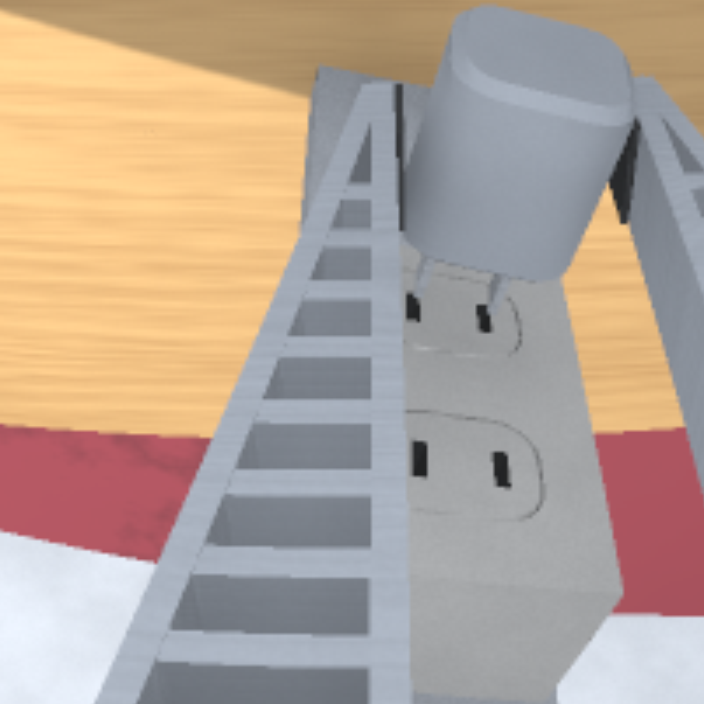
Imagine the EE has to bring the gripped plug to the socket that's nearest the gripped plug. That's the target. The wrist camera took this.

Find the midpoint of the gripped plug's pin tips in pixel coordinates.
(455, 294)
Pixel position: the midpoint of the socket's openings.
(448, 312)
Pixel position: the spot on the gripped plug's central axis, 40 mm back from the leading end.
(529, 104)
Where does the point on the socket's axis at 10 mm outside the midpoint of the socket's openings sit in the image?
(465, 269)
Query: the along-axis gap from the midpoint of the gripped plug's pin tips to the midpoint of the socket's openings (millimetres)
5.5 mm
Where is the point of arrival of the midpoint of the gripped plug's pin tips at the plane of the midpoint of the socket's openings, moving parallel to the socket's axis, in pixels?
(445, 318)
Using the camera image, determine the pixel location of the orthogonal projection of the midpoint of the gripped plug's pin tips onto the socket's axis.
(457, 289)
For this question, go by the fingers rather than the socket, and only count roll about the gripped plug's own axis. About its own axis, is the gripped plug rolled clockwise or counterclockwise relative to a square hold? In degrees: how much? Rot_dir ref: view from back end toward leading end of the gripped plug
clockwise, 6°
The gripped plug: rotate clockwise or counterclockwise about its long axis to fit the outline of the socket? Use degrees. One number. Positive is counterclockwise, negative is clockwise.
5
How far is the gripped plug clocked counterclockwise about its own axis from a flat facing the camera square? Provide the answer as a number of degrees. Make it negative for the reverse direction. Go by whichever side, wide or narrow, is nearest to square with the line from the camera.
13
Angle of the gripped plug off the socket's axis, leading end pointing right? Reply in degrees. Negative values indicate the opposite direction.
-1
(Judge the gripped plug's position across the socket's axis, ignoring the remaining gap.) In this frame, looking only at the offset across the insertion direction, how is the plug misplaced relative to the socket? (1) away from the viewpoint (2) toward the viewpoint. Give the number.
2
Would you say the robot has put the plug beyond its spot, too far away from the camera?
No
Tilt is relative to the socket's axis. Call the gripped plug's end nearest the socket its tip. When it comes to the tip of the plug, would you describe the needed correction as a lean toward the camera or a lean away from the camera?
Toward
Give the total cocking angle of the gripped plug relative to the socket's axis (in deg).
3°
